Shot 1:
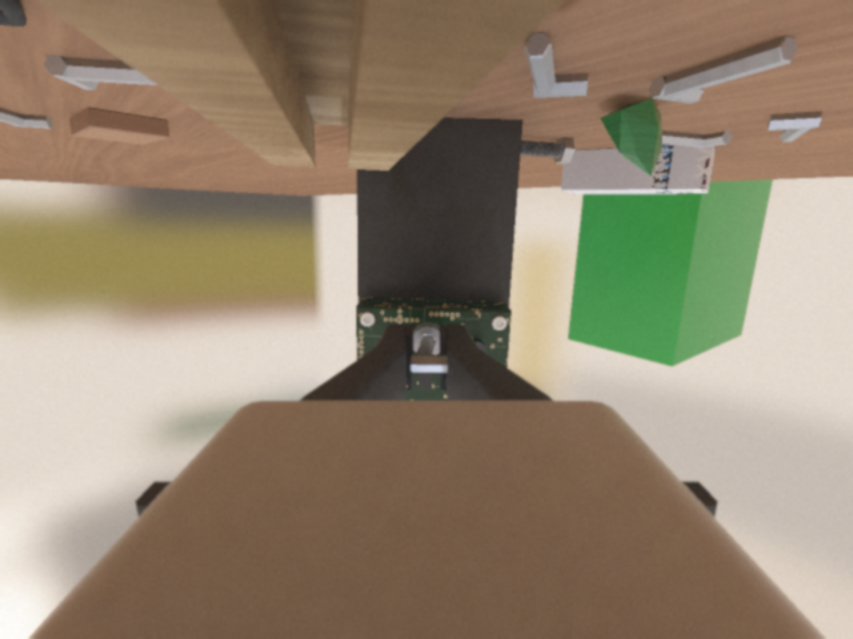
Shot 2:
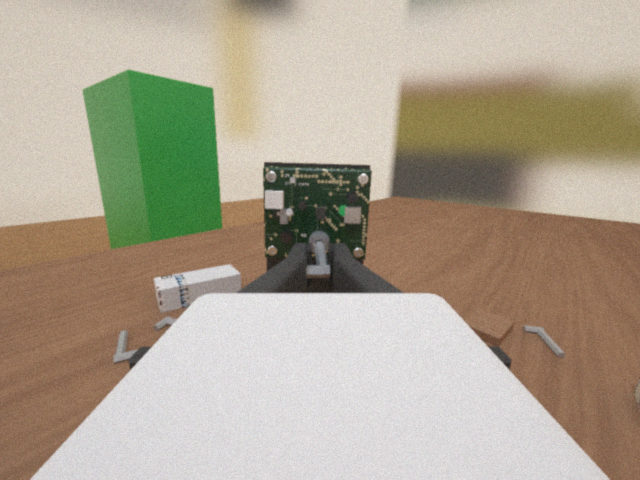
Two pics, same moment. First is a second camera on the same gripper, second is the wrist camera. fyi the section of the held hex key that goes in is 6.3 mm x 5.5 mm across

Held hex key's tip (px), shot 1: (427, 343)
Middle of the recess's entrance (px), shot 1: (427, 342)
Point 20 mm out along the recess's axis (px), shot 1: (427, 356)
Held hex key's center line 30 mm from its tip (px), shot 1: (422, 359)
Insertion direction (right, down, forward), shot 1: [0.01, -0.23, 0.97]
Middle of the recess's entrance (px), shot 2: (319, 244)
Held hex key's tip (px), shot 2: (319, 245)
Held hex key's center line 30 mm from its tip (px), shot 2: (322, 266)
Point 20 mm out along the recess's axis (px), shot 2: (319, 254)
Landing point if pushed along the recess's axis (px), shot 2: (319, 244)
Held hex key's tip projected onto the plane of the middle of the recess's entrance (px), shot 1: (427, 342)

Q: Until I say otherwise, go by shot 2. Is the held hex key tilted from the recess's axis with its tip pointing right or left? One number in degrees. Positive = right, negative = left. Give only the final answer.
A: -3

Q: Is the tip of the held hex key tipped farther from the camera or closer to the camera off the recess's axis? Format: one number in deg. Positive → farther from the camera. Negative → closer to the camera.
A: -6

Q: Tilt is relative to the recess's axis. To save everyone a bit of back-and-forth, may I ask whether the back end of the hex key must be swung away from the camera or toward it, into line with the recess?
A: Toward
